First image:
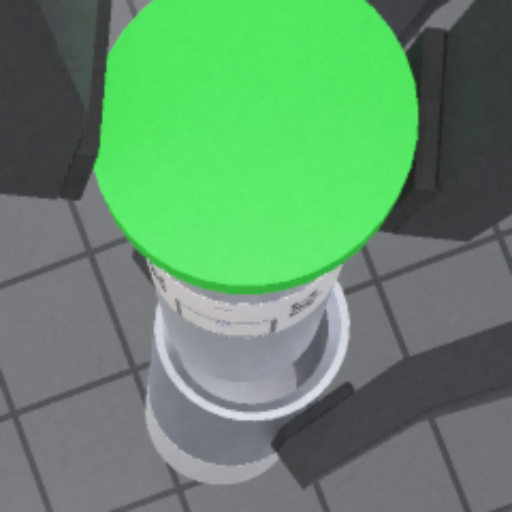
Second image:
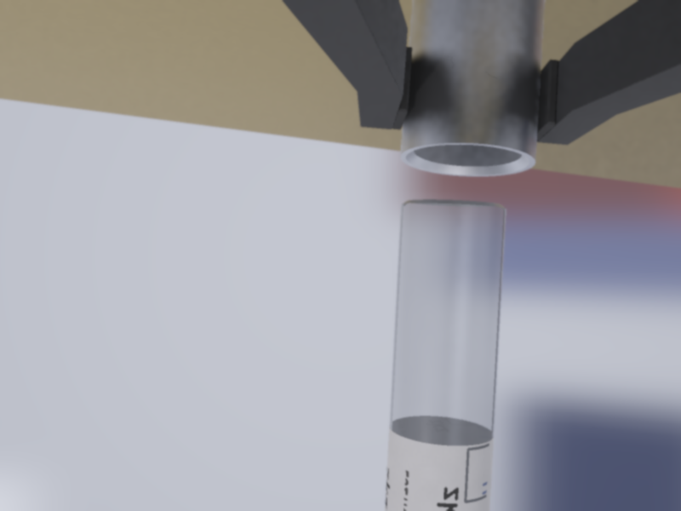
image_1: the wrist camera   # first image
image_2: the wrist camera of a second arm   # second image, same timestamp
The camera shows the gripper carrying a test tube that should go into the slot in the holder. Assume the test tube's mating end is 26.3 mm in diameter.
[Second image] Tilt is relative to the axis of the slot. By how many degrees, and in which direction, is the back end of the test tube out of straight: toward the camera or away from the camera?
7°, away from the camera
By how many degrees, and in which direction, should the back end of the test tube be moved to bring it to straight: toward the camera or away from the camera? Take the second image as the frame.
7°, toward the camera
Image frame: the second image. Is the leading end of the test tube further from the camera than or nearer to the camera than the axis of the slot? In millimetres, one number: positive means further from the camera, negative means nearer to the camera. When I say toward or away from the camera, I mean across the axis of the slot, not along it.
1
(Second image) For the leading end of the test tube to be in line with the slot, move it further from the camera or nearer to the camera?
Nearer
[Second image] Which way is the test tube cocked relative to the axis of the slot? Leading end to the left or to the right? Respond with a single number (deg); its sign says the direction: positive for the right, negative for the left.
-1
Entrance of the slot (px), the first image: (251, 325)
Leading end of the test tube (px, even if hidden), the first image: (241, 304)
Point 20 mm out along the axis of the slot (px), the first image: (261, 297)
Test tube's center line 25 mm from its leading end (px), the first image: (243, 279)
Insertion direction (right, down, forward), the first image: [0.09, 0.11, 0.99]
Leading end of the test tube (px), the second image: (453, 203)
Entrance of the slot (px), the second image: (466, 161)
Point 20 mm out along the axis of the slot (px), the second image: (461, 239)
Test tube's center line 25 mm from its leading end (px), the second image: (447, 301)
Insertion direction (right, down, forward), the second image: [0.09, -0.99, 0.09]
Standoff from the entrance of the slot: 11 mm
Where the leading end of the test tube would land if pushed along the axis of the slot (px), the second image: (455, 161)
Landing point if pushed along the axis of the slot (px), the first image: (236, 319)
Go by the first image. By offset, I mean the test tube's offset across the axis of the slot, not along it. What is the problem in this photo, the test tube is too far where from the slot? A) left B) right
A
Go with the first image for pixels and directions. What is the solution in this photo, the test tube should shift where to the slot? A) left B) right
B
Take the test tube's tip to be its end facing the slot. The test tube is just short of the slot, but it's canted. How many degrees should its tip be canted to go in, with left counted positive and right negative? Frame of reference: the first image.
+4°
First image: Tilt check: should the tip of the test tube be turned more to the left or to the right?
left
